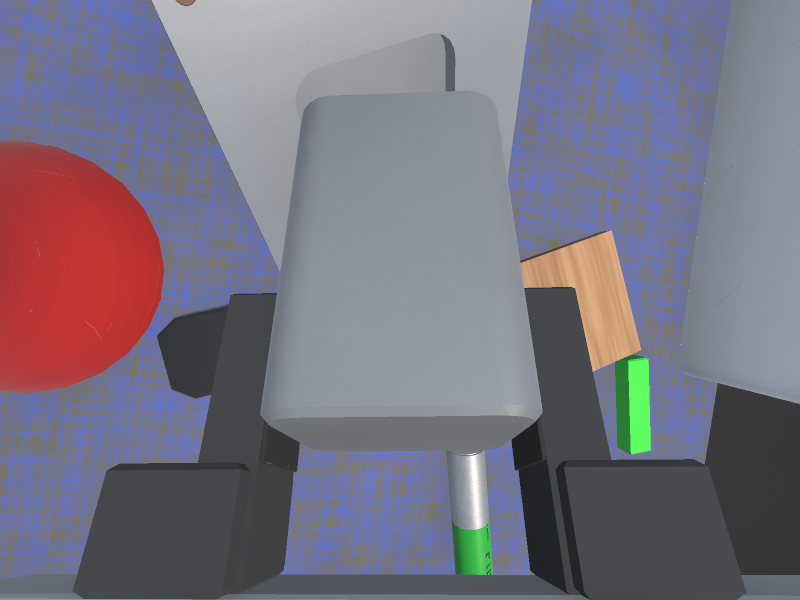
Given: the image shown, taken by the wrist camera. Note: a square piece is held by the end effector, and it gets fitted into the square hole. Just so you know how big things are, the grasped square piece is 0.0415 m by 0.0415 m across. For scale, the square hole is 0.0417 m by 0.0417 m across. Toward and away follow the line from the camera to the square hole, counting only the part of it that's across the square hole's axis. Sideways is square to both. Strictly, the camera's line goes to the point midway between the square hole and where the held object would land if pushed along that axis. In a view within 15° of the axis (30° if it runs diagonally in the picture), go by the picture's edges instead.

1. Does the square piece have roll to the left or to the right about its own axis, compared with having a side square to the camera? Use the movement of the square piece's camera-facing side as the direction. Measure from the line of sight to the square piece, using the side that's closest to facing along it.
Left
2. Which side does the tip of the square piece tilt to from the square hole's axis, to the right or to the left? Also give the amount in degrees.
Right, 29°
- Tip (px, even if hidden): (401, 164)
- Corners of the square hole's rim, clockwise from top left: (287, 77), (455, 25), (453, 174), (329, 222)
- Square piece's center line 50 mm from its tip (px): (402, 362)
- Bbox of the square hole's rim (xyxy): [287, 25, 455, 222]
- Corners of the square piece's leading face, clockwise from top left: (302, 97), (495, 90), (472, 212), (335, 216)
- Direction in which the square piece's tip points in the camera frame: [0.00, -0.90, 0.44]
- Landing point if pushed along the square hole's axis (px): (378, 137)
